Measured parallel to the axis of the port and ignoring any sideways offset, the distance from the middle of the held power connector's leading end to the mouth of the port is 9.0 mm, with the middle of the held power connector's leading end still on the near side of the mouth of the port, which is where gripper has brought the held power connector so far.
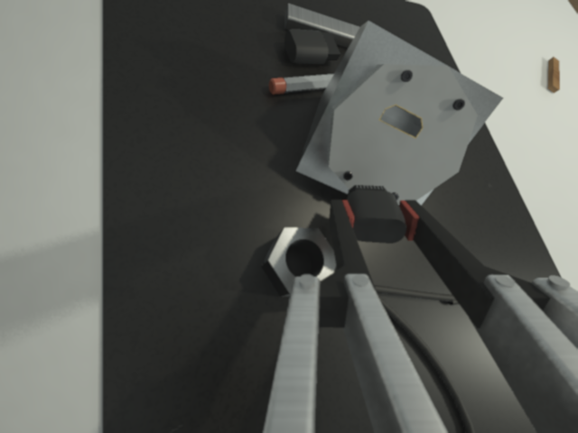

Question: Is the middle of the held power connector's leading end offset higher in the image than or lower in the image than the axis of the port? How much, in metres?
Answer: 0.0369 m lower
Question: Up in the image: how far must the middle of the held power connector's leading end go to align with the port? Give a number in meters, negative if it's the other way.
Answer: 0.0369
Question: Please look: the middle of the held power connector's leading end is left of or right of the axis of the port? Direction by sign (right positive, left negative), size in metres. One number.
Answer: -0.0151
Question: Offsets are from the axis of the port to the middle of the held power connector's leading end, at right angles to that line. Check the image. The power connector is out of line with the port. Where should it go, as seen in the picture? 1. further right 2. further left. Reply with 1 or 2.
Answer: 1
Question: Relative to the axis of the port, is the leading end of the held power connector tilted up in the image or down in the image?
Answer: Up
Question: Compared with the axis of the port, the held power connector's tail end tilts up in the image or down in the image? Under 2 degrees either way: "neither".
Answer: Down
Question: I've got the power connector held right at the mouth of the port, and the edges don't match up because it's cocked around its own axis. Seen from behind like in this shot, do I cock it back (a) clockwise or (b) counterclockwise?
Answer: a
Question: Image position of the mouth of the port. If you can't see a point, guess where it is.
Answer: [403, 120]
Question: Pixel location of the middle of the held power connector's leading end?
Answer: [367, 192]
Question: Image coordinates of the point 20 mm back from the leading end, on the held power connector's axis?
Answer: [372, 210]
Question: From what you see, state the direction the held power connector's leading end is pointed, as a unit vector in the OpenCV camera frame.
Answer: [0.12, -0.53, 0.84]
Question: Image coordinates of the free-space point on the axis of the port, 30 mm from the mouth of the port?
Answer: [426, 132]
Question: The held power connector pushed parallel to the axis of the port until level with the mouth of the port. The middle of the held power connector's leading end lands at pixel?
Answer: [364, 186]
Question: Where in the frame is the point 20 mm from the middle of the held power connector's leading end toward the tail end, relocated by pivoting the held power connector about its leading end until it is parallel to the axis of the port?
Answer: [376, 208]
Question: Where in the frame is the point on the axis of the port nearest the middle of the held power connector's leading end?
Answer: [409, 123]
